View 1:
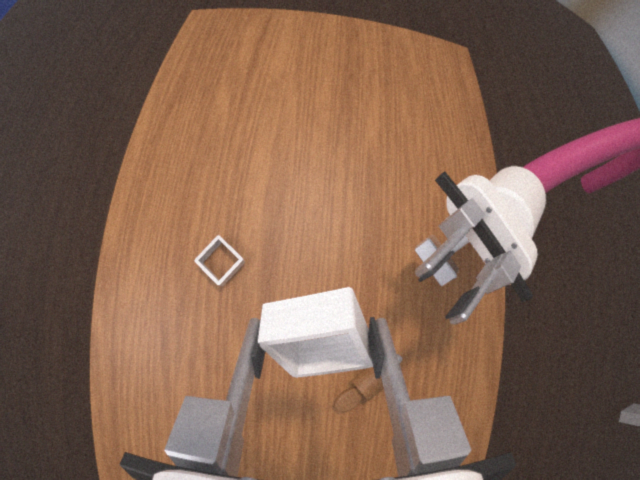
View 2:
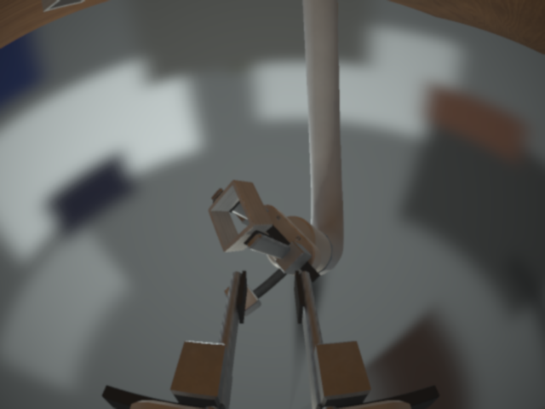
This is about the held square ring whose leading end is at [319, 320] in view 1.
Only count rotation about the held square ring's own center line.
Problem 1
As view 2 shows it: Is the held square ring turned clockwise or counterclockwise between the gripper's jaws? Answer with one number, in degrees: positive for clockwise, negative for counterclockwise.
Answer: +18
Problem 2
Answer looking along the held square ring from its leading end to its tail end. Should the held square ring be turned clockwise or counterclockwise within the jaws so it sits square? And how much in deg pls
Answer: counterclockwise, 18°
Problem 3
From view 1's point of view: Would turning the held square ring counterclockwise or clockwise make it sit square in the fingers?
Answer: clockwise
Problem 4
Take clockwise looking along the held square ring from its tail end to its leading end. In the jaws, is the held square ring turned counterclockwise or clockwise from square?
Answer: counterclockwise
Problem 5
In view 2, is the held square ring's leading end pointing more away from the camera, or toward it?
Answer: toward
